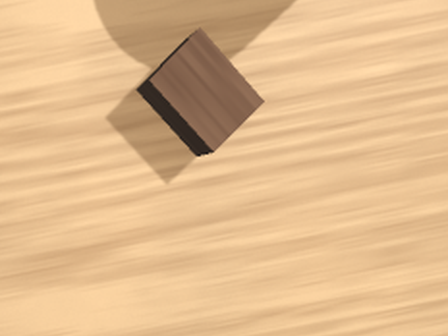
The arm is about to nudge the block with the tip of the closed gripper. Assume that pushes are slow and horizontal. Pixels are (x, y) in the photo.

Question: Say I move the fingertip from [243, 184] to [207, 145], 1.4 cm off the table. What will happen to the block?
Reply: It slides, and turns clockwise by about 15° (seen from above).
